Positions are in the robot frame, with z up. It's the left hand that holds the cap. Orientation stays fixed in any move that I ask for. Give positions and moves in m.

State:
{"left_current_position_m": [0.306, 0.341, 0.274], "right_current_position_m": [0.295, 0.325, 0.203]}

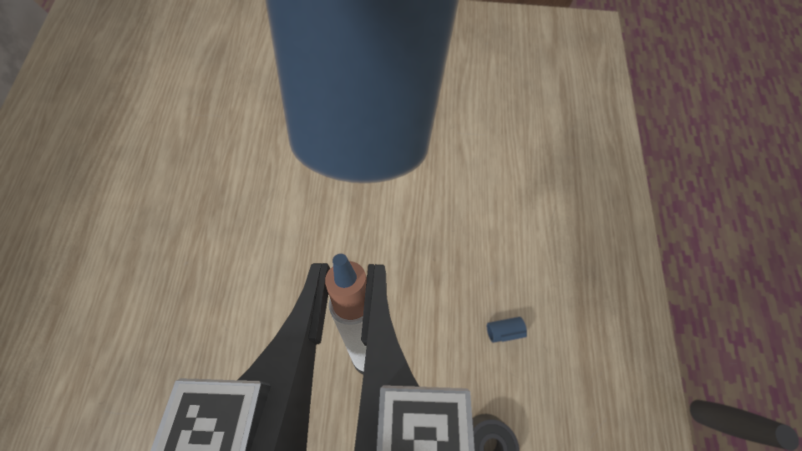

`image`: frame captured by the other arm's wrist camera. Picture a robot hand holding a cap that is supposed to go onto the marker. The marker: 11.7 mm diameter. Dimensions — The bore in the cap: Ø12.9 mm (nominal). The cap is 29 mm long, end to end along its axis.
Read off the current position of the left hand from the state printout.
[0.306, 0.341, 0.274]
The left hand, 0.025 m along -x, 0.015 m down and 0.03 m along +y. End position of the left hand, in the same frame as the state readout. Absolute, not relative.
[0.281, 0.371, 0.259]
